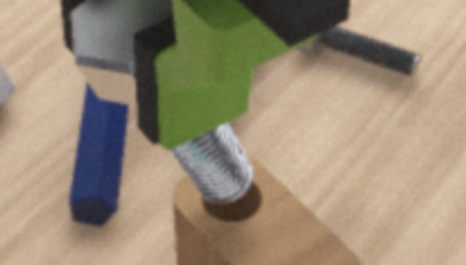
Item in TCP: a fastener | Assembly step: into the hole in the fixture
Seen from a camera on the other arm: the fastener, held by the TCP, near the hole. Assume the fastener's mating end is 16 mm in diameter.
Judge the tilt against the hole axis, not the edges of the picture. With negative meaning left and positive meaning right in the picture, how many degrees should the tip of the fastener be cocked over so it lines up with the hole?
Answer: -16.7°
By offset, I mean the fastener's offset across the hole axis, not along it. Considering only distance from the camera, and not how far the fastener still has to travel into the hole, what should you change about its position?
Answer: Move it farther from the camera
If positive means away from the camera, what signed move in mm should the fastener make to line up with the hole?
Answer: +1.7 mm
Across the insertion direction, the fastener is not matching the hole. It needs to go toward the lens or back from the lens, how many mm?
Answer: Back from the lens, 1.7 mm.
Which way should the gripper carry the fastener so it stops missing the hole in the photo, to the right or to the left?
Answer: It should carry it to the right.
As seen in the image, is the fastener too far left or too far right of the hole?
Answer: Too far left
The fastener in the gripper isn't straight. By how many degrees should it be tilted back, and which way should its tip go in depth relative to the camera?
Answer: 11.7°, tip toward the camera
